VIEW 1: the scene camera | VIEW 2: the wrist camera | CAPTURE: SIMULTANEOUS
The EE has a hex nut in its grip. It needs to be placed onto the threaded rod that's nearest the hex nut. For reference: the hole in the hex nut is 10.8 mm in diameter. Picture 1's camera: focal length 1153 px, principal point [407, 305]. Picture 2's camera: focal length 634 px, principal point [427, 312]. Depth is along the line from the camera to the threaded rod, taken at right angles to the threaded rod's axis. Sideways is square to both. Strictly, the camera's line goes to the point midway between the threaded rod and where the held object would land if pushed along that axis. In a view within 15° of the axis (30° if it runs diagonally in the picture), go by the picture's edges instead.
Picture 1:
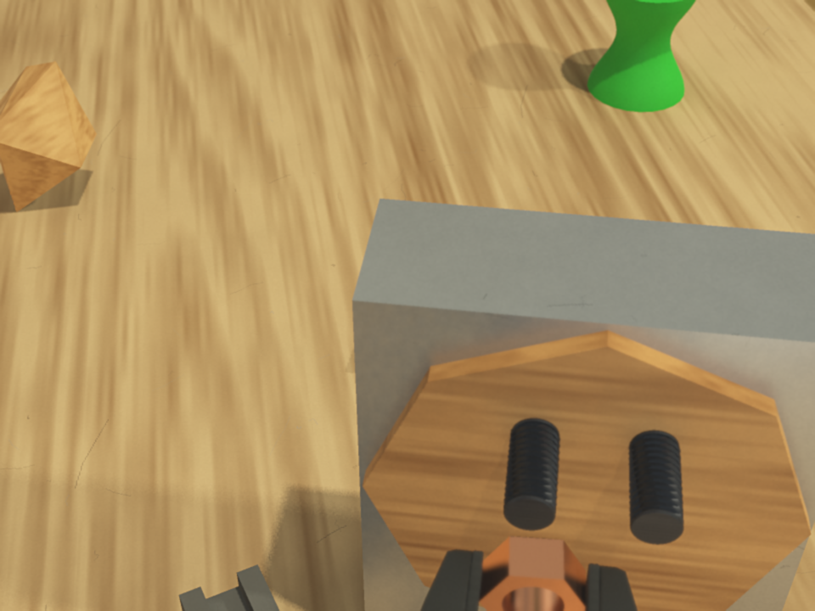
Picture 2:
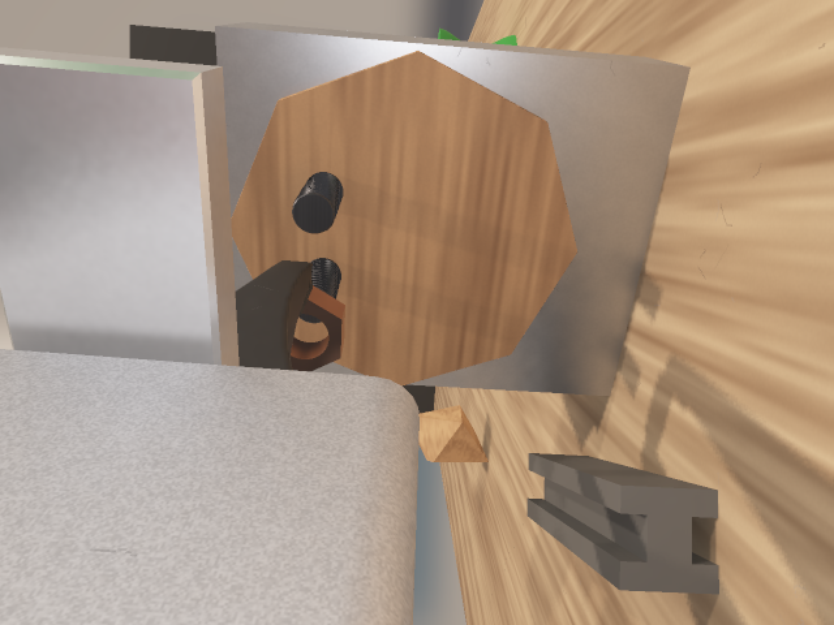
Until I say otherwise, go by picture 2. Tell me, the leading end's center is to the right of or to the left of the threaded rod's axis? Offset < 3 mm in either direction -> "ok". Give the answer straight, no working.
ok

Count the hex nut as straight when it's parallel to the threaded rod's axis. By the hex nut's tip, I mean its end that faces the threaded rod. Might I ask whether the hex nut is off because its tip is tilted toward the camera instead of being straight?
No

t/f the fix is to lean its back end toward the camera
false
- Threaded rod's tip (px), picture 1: [529, 515]
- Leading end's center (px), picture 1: [533, 565]
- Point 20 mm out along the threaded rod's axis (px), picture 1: [522, 606]
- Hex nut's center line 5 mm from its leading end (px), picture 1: [533, 588]
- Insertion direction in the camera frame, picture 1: [0.14, -0.65, 0.75]
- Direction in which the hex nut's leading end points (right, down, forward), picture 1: [0.08, -0.65, 0.75]
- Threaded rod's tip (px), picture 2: [312, 306]
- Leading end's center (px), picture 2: [309, 321]
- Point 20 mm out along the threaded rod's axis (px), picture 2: [299, 346]
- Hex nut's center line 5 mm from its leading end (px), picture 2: [306, 330]
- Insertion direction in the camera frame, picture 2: [-0.02, -0.44, 0.90]
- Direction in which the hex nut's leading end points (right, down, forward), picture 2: [-0.03, -0.39, 0.92]
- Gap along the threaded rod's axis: 11 mm
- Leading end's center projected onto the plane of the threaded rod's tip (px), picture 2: [315, 301]
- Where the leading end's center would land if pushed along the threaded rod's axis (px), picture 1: [536, 518]

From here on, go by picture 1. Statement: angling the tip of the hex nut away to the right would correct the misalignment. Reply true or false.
true

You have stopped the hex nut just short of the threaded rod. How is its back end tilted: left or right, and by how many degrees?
Right, 3°
